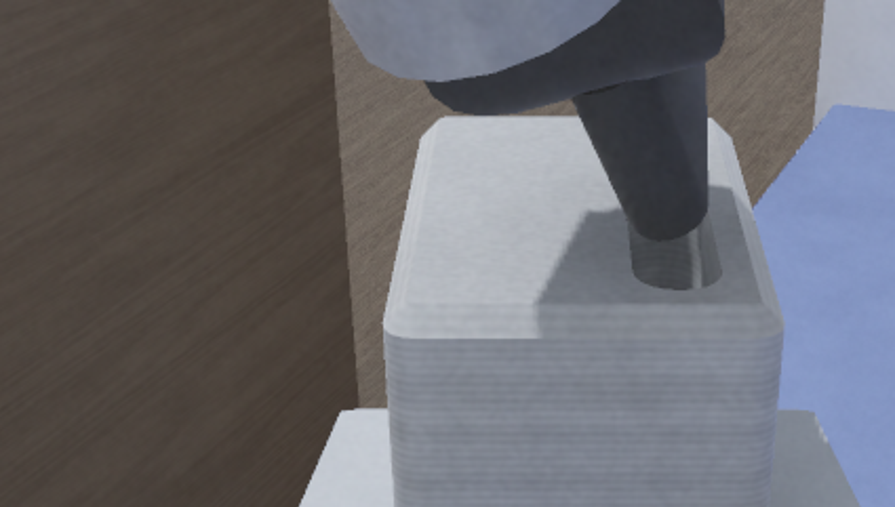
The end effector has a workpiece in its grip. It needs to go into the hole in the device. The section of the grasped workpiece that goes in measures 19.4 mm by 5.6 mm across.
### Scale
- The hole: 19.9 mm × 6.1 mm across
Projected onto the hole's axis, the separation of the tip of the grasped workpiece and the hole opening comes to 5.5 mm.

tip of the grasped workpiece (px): (671, 145)
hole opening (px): (670, 232)
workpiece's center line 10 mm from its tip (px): (626, 37)
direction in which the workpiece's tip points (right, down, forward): [0.36, 0.54, 0.76]
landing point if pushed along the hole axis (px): (668, 217)
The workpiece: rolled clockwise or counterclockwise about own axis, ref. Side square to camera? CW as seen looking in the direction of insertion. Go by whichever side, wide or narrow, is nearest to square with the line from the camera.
clockwise
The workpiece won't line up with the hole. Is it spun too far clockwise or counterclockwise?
It's spun 7° too far clockwise.
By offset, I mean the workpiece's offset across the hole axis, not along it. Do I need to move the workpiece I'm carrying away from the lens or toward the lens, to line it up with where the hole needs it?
I need to move it toward the lens.
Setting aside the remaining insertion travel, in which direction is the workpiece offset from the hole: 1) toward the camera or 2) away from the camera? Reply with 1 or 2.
2
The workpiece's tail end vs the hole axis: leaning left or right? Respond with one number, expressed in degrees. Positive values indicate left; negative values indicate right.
19
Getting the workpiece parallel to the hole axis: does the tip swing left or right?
left
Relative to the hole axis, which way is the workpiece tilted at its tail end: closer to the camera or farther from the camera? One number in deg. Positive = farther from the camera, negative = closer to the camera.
-24
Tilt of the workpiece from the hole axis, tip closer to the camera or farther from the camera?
farther
